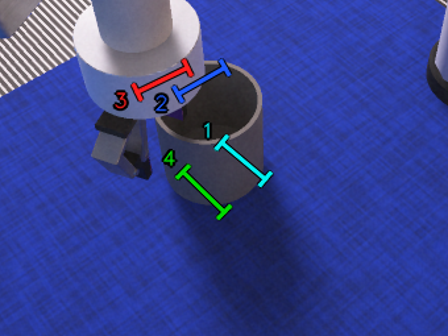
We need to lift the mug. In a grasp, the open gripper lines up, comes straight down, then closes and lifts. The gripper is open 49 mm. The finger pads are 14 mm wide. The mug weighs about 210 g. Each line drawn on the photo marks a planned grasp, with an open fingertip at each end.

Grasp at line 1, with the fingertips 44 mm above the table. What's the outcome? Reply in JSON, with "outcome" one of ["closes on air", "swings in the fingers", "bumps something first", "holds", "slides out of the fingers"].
{"outcome": "holds"}
